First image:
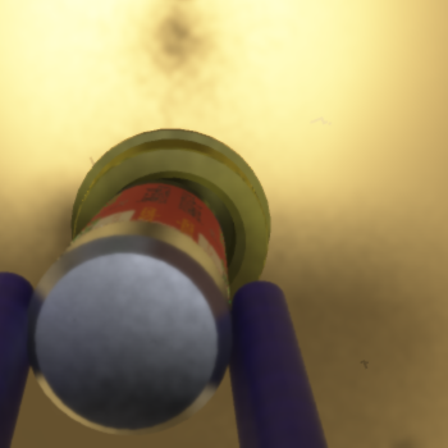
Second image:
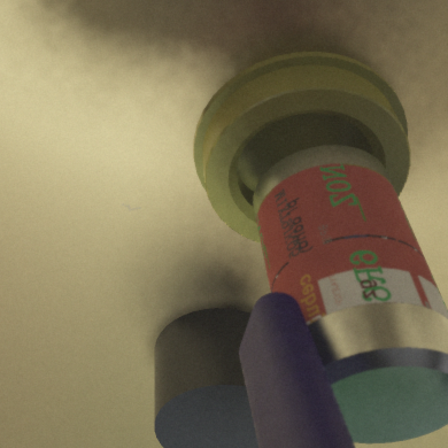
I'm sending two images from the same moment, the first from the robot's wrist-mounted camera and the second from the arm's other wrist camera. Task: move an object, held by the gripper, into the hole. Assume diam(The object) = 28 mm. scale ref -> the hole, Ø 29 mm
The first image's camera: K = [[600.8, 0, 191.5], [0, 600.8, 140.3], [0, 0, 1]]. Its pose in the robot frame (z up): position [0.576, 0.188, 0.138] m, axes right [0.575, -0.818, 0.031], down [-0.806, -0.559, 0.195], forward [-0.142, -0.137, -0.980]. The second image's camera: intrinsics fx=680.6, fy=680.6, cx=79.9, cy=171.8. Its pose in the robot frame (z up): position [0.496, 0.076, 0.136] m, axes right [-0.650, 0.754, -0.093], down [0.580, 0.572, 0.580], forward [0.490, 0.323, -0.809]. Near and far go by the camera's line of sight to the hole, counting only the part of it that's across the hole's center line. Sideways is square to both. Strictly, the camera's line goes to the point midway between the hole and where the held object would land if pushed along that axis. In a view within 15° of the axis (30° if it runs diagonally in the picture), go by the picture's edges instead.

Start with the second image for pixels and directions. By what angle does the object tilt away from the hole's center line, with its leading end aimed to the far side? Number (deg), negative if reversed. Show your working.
If it were straight, the object would be seen about 39° from end-on
It's seen about 46° from end-on
Its back end leans 46 - 39 = 7° to the far side, so its leading end points to the near side
So: -7
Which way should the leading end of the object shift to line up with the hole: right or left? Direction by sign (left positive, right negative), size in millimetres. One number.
1.6
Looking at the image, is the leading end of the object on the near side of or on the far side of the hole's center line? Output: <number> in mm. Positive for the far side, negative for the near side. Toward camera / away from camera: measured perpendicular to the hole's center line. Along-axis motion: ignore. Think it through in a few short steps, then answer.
The second image: leading end at [317, 189], hole at [305, 175]
The first image: leading end at [159, 242], hole at [171, 243]
Let g be the gap along the axis, d the offset away from the second image's camera, and s the offset to the right in the second image
s ≈ 1.6 mm
In the second image it looks 3.5 mm out along the axis: 0.61 g + 0.8 d - 0.01 s = 3.5
In the first image it looks -0.3 mm out along the axis: 0.36 g - 0.81 d + 0.47 s = -0.3
Solving: g = 2.6 mm, d = 2.4 mm
So: 2.4
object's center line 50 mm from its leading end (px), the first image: [126, 339]
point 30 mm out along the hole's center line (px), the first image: [170, 307]
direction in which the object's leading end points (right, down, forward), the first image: [0.03, -0.09, 1.00]
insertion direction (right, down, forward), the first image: [-0.03, -0.19, 0.98]
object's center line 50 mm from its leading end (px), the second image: [385, 402]
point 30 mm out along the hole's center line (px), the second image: [334, 271]
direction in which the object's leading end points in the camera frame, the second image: [0.04, -0.67, 0.74]
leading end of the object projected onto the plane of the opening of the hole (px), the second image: [315, 181]
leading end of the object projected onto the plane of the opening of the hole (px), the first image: [159, 237]
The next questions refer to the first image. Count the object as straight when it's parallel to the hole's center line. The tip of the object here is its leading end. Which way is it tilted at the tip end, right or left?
right
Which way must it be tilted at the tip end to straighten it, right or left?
left
